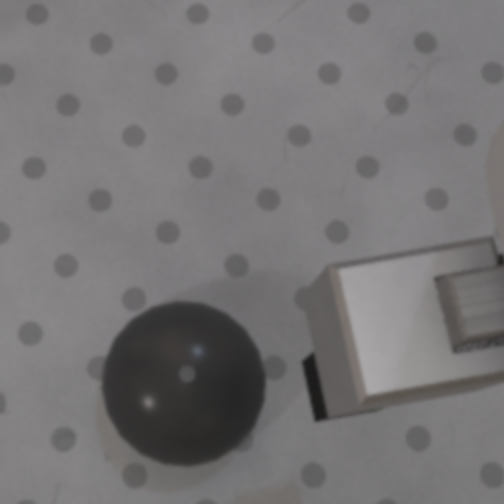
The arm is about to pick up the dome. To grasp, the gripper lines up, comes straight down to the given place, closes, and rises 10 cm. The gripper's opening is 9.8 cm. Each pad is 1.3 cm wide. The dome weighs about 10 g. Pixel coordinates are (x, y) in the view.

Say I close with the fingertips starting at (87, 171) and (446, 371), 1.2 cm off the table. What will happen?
The fingers miss it, and close on air.
